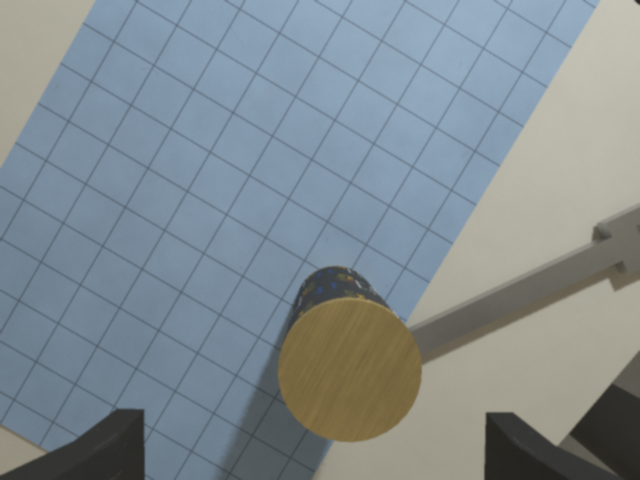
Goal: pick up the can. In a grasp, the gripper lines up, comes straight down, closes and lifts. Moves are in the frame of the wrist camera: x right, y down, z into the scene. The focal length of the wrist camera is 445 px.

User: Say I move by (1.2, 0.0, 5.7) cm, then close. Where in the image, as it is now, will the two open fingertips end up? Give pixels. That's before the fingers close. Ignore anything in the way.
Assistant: (225, 383) and (463, 385)

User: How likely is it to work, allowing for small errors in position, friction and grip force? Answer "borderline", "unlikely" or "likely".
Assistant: likely
